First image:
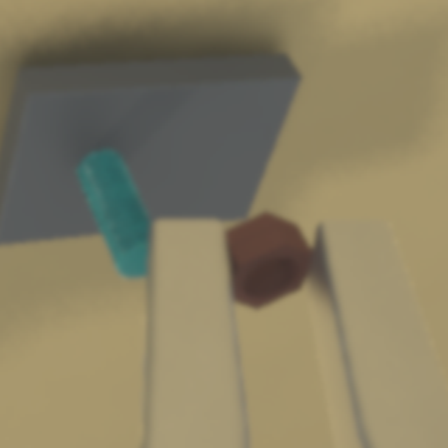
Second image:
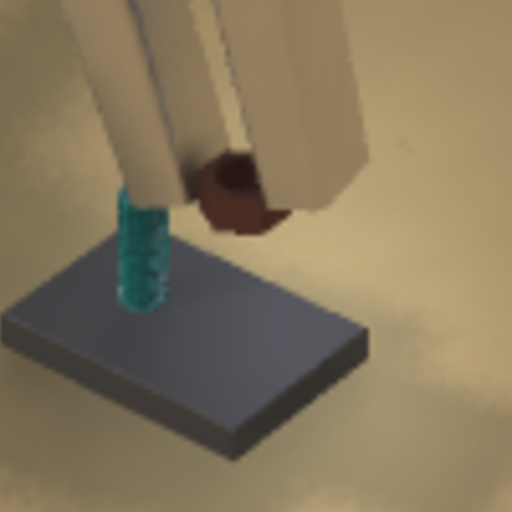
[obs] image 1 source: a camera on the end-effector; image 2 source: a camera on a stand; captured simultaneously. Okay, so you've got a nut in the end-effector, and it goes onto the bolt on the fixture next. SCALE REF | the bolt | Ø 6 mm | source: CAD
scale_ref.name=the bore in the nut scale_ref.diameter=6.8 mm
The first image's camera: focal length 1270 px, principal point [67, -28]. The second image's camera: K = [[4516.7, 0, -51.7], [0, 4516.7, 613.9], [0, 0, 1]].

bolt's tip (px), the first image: [141, 262]
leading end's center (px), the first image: [252, 242]
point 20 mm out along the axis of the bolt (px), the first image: [208, 416]
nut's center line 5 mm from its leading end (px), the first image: [270, 277]
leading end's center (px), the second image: [243, 211]
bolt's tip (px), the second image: [143, 192]
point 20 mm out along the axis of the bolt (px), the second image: [143, 47]
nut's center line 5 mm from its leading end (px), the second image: [244, 176]
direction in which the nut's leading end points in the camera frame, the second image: [0.02, 0.76, 0.65]
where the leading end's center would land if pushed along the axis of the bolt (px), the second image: [243, 221]
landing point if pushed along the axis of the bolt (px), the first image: [248, 234]

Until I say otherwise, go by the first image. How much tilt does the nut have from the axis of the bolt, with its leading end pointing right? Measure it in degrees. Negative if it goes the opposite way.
0

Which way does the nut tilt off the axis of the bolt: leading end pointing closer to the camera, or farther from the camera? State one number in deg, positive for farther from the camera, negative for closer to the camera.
0
